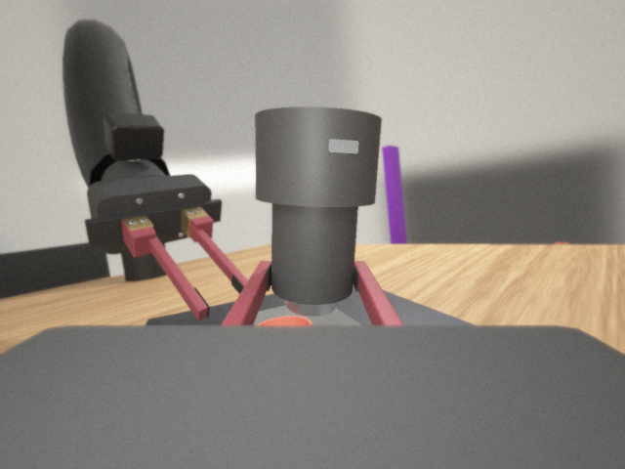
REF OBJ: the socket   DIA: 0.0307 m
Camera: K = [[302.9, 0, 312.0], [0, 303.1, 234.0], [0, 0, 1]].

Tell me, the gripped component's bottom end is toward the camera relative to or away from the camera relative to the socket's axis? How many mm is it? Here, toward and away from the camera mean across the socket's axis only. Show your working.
Tip at (311, 304), socket at (281, 327)
Gap along the axis ≈ 11.6 mm
Pushed straight in, it lands at (313, 325)
Its miss has a component of 2.3 px toward the camera
Scale that way ≈ 0.7 px/mm
Offset = 2.3 / 0.7 = 3.3 mm
Final answer: 3.3 mm toward
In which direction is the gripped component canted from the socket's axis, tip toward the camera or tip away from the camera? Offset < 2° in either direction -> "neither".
Away
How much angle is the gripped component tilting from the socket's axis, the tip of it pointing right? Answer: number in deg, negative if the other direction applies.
-8
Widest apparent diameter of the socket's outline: 57 px
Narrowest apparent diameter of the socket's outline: 21 px
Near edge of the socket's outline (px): (280, 339)
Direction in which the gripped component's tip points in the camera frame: [-0.04, 0.98, 0.22]
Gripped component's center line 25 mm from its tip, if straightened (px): (305, 257)
